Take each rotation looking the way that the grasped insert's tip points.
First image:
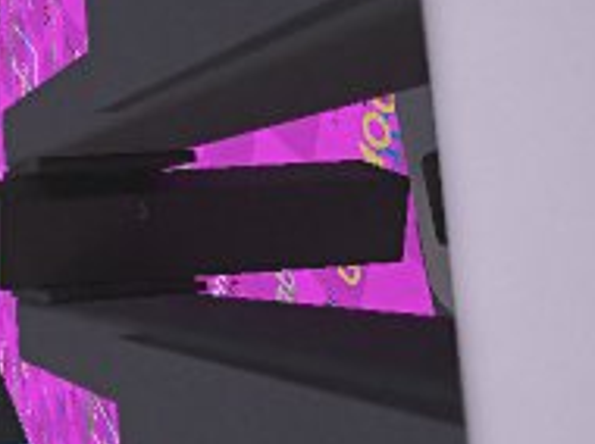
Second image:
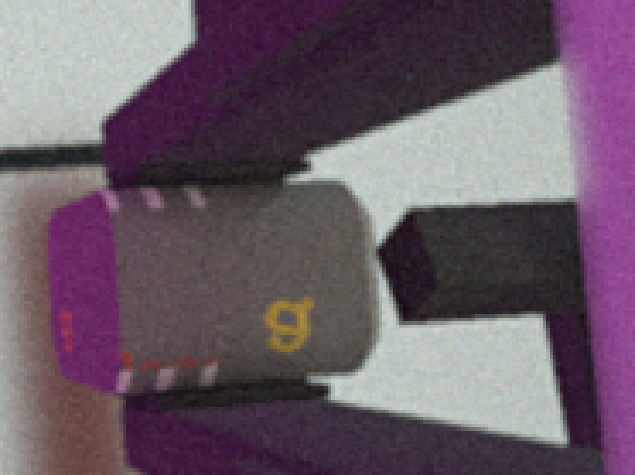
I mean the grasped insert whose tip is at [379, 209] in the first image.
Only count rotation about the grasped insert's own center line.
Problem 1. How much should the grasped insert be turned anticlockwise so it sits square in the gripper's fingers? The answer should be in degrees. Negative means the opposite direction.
+17.8
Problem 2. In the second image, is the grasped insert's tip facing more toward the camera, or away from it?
Toward
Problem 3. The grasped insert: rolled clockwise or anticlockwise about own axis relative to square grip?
Clockwise
